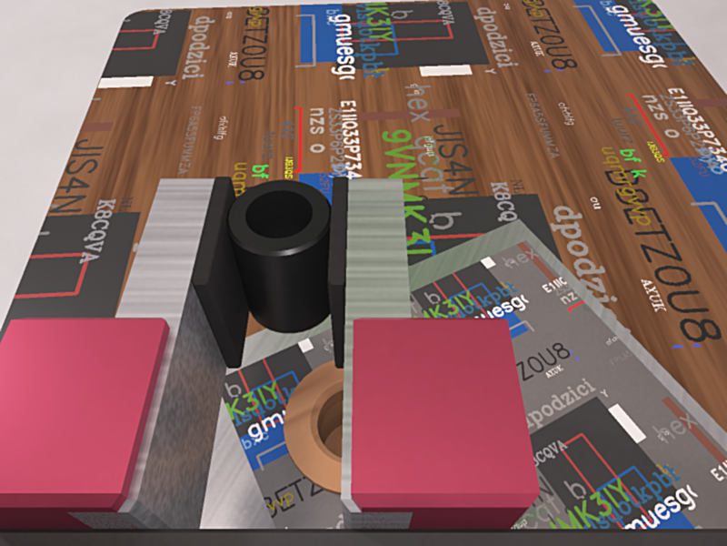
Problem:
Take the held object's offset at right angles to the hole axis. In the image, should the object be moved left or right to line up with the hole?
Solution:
Right
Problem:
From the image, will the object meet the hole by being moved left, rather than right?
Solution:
No
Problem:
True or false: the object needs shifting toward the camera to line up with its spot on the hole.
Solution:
True
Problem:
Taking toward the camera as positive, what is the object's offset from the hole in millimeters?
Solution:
-11.3 mm
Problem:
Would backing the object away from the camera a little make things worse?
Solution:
Yes
